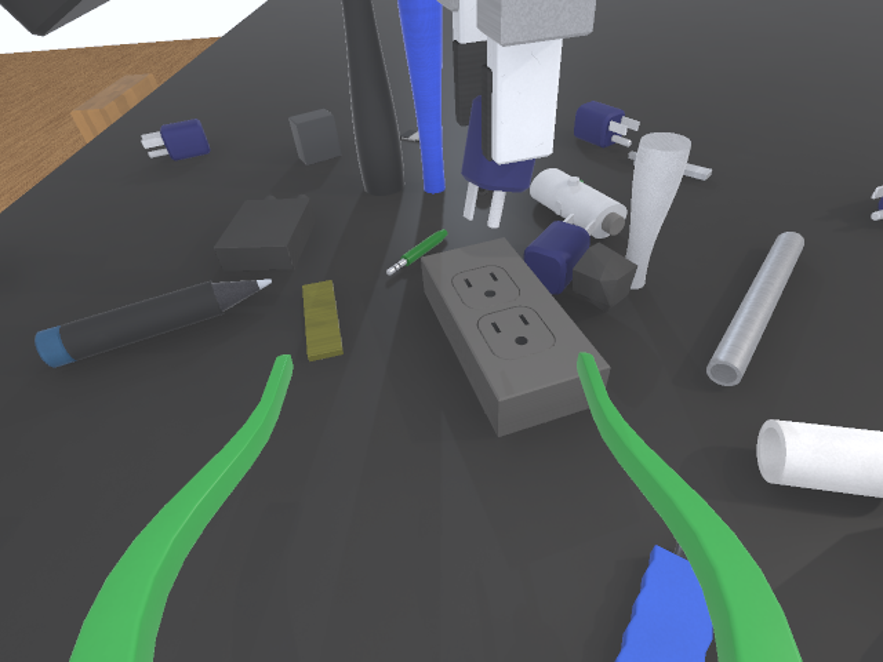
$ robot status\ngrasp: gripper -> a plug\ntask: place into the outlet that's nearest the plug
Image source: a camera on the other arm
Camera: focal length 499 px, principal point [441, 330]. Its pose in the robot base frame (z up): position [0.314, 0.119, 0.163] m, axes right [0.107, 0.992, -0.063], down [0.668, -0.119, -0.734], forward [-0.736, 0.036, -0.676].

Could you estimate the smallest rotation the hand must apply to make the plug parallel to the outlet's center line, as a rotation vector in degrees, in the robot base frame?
[14, 14, 0]
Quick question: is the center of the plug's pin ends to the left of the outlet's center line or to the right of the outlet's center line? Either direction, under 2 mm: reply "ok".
ok
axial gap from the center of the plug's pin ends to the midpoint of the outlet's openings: 0.0318 m
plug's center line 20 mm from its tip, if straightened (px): [486, 177]
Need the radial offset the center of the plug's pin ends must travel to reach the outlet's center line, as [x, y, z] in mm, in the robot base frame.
[1.7, -1.0, 0.0]
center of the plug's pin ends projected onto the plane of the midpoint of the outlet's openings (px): [486, 283]
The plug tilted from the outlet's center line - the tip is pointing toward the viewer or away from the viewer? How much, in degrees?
toward, 16 degrees
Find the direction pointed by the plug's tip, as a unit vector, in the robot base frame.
[0.24, -0.23, -0.94]
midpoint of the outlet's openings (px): [485, 286]
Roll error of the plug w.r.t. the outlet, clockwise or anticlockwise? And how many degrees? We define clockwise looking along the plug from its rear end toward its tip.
anticlockwise, 3 degrees
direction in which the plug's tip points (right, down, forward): [-0.15, 0.88, 0.45]
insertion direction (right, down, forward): [0.06, 0.73, 0.68]
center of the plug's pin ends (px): [486, 222]
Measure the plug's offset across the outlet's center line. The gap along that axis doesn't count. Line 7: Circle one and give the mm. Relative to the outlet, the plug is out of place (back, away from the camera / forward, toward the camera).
Back, away from the camera, 1.8 mm
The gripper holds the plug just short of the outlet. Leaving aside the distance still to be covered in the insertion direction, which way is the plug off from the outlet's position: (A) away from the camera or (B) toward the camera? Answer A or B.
A
